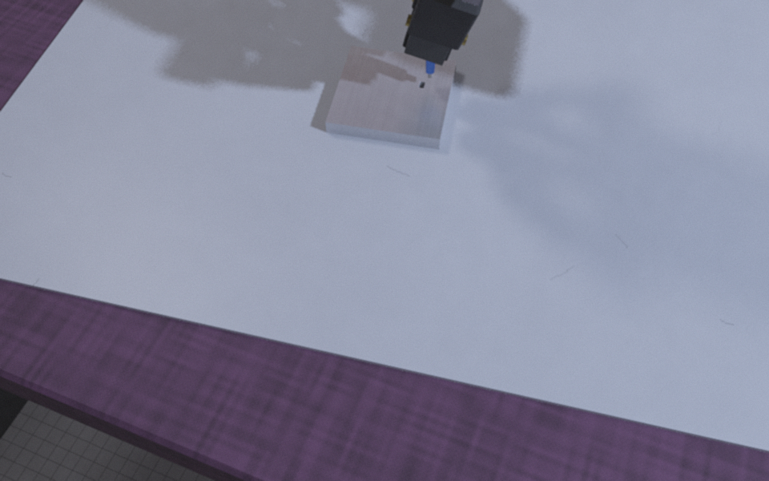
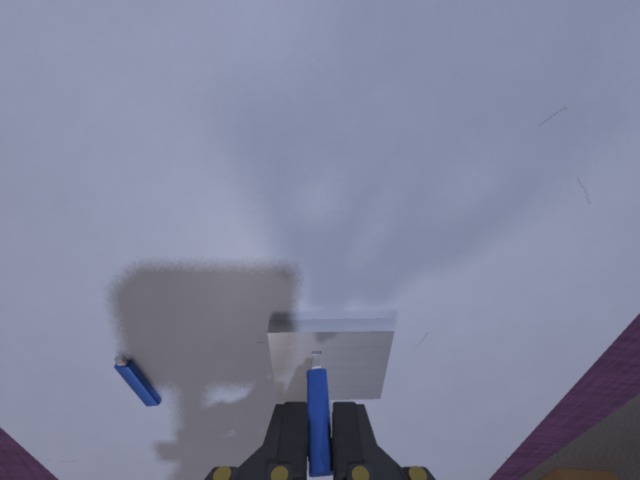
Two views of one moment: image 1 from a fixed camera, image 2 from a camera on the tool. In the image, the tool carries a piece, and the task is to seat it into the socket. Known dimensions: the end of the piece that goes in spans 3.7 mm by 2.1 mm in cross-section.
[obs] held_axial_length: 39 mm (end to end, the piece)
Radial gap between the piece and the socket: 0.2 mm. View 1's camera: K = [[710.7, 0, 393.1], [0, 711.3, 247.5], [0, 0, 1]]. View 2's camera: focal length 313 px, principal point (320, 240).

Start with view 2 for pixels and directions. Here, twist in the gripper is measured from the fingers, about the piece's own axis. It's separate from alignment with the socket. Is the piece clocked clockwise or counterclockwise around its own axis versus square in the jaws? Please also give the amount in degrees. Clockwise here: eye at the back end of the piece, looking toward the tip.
Can't tell exactly from this view: somewhere between 17° clockwise and 13° counterclockwise. A closer look or another angle would help.
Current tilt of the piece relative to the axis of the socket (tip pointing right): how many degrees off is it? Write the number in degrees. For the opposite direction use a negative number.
-2
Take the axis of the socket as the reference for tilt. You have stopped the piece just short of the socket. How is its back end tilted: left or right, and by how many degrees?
Right, 2°
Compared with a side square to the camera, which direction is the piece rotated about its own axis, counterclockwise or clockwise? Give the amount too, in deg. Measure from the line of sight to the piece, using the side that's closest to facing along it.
Hard to tell from this view: somewhere between 22° clockwise and 22° counterclockwise. I'd look again from closer, or from another side.
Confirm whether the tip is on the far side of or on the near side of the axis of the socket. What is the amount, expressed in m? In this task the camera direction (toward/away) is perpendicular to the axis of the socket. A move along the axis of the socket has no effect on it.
Near side, 0.0036 m
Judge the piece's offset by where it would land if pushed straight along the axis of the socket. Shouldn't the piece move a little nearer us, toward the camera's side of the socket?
No
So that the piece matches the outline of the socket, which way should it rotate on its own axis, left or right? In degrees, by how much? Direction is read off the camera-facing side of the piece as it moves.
Can't tell exactly from this view: somewhere between 9° left and 21° right. I'd look again from closer, or from another side.
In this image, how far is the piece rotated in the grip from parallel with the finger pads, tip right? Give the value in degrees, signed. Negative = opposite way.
-3
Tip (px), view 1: (430, 75)
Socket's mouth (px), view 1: (421, 84)
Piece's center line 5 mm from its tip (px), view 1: (430, 67)
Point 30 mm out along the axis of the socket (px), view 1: (424, 33)
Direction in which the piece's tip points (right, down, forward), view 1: [0.02, 0.53, 0.85]
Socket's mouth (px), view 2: (316, 352)
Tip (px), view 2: (316, 361)
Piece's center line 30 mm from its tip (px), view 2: (320, 443)
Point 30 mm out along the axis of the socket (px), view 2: (317, 426)
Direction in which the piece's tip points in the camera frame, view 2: [-0.05, -0.59, 0.81]
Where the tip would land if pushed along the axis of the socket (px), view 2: (316, 347)
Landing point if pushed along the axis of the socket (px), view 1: (429, 85)
